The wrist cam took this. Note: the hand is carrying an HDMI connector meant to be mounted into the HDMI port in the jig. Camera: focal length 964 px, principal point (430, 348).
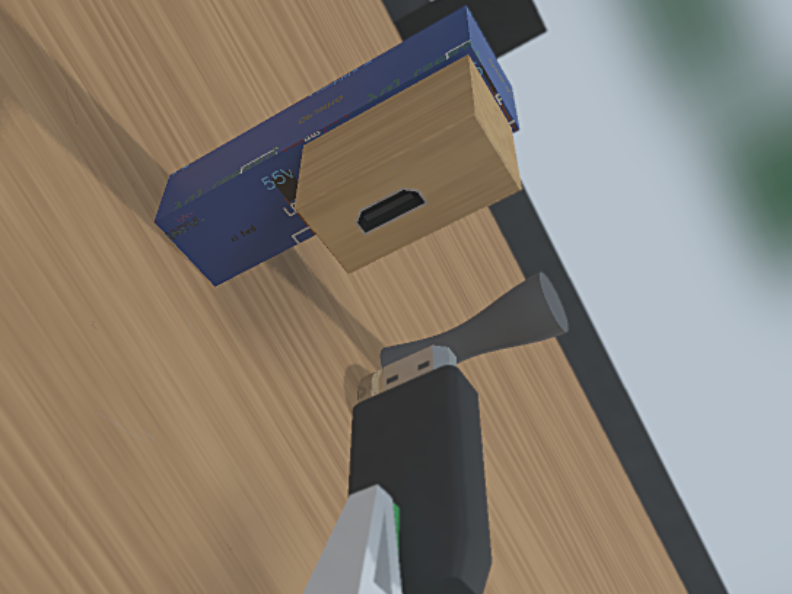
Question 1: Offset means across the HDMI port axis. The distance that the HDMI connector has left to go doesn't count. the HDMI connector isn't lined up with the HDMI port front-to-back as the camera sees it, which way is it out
back, away from the camera
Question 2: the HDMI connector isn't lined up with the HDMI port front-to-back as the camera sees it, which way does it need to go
forward, toward the camera
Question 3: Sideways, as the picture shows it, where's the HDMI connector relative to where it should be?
Too far right
